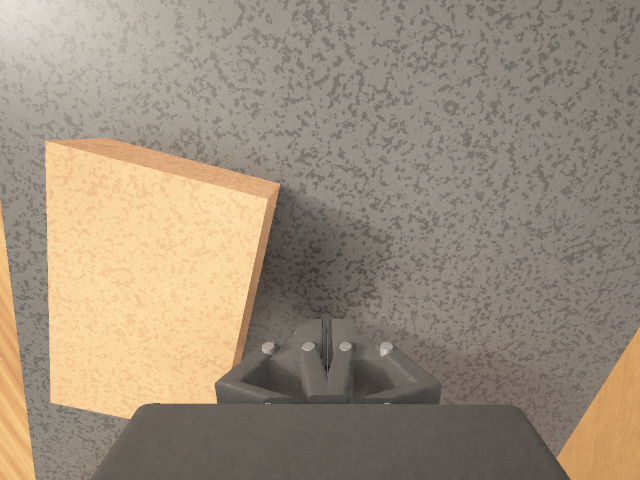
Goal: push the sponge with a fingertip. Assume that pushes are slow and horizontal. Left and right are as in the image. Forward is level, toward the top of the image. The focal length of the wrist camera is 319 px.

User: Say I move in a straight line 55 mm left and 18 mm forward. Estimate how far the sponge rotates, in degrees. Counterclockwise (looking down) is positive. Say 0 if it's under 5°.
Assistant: 0
